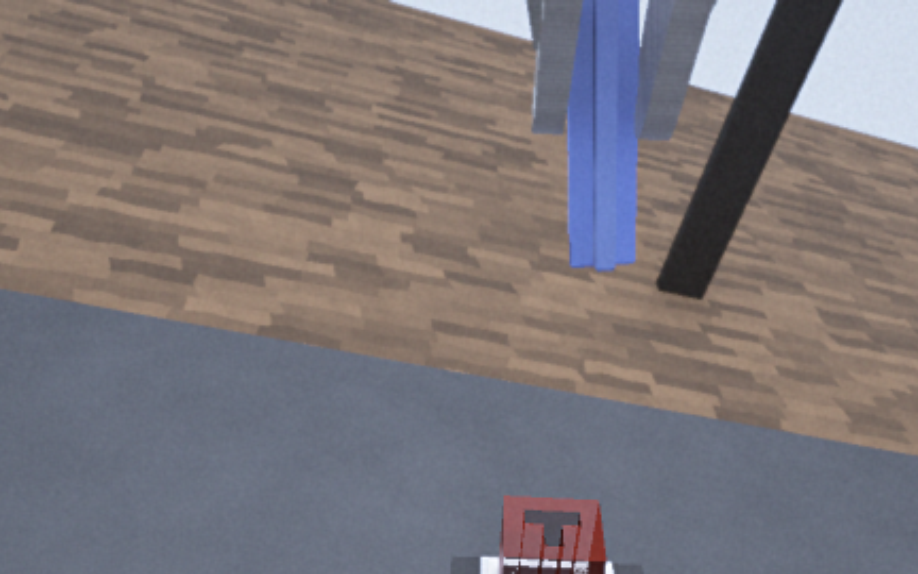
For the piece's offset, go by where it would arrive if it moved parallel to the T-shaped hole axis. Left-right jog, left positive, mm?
2 mm
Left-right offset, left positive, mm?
-2 mm
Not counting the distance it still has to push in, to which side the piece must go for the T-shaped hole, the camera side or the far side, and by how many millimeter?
To the camera side, 4 mm.
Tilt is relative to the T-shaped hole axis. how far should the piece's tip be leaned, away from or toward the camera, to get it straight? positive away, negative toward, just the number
+15.3°
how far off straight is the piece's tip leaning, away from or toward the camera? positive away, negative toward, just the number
-15.3°
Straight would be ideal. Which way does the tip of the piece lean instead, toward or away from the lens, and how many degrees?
Toward the lens, 15.3°
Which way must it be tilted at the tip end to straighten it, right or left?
left
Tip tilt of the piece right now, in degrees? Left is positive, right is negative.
-8.6°
